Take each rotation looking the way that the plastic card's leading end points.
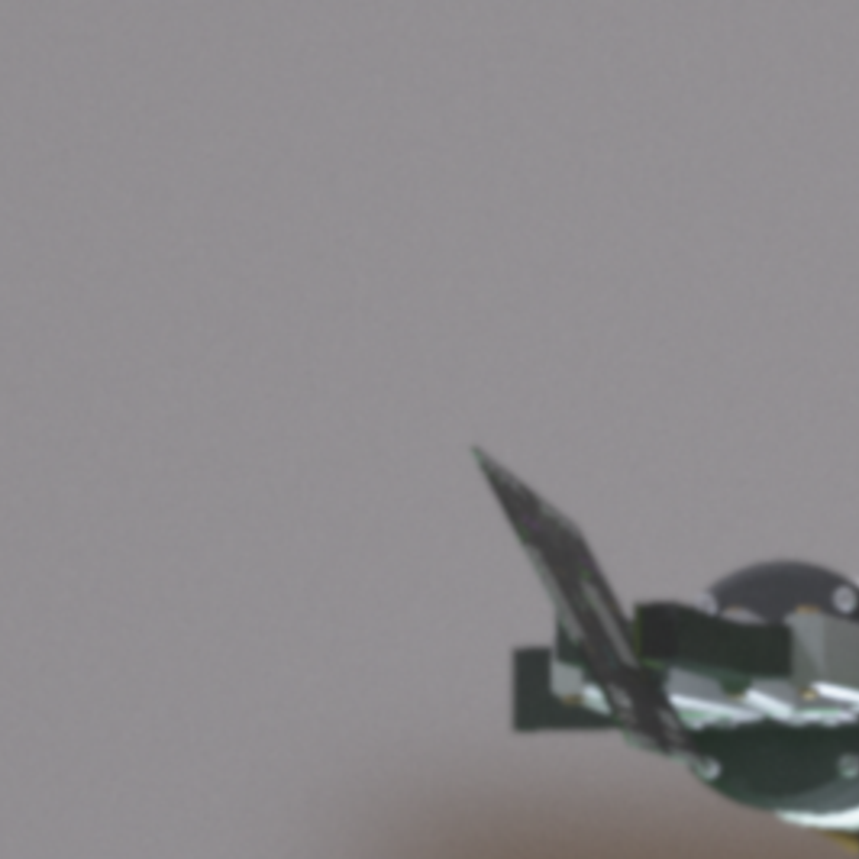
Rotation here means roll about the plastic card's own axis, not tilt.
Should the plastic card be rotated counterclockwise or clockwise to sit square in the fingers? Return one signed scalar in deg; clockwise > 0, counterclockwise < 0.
-28
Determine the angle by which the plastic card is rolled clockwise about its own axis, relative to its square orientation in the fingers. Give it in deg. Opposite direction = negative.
+28
